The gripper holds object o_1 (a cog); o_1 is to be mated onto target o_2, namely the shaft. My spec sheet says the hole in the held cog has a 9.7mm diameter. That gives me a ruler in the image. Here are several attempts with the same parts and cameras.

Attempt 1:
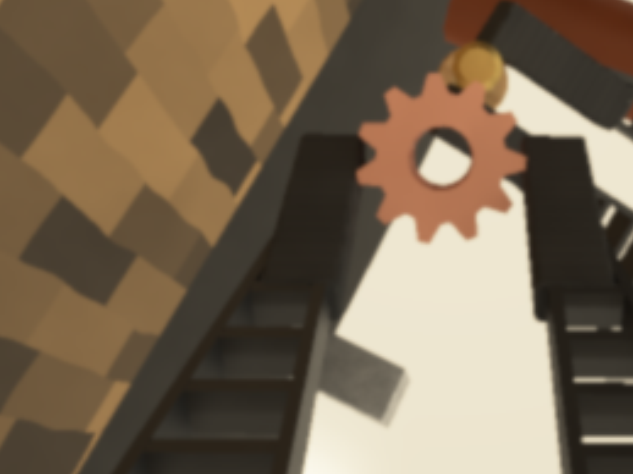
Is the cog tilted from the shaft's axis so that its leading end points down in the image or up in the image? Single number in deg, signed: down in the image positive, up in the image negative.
0.0
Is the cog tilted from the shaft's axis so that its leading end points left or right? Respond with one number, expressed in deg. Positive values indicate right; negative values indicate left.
0.0
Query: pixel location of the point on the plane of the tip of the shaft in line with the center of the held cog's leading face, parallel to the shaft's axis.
(443, 154)

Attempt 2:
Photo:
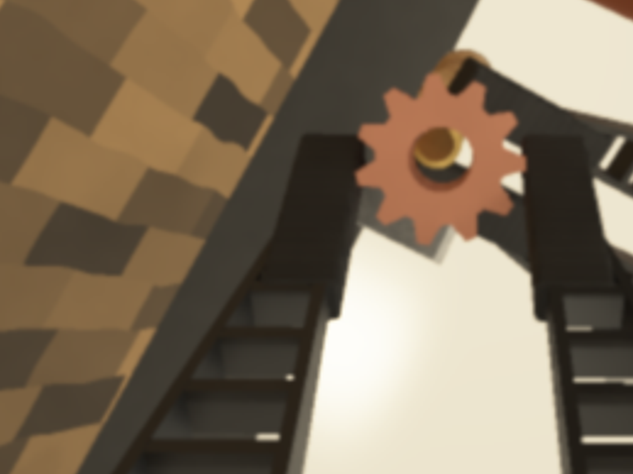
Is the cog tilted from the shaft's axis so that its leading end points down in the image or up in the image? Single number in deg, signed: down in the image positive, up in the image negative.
9.1
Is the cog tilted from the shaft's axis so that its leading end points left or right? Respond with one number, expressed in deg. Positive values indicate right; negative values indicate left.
-2.9
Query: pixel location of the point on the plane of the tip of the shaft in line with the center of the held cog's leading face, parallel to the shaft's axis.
(444, 149)
